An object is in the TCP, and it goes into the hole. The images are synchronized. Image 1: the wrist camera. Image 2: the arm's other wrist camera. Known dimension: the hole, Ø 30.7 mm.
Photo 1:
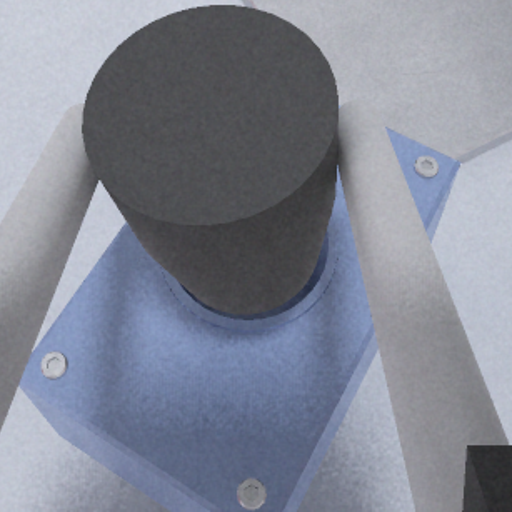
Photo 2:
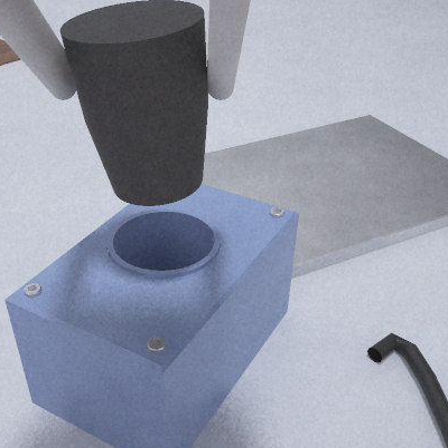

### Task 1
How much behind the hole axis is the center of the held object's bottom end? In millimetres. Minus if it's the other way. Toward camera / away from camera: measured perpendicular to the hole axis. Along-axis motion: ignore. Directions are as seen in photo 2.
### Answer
-12.0
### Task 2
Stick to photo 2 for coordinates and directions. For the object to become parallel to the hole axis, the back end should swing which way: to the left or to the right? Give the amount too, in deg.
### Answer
Right, 5°
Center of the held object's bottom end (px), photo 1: [246, 242]
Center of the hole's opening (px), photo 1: [247, 240]
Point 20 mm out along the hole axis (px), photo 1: [246, 193]
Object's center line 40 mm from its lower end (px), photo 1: [209, 108]
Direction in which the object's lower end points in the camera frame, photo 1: [0.13, 0.57, 0.81]
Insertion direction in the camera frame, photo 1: [0.04, 0.57, 0.82]
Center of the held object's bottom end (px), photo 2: [158, 182]
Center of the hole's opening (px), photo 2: [163, 239]
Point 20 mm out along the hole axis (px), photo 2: [161, 181]
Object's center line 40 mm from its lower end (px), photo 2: [132, 22]
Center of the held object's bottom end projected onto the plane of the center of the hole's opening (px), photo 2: [162, 263]
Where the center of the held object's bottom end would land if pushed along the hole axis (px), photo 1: [248, 302]
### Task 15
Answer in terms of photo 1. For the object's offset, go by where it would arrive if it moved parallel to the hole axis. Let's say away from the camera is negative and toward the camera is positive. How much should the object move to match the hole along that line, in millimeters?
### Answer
-12.1 mm
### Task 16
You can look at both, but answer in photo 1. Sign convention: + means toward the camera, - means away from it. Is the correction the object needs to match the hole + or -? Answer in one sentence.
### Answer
The correction is -.
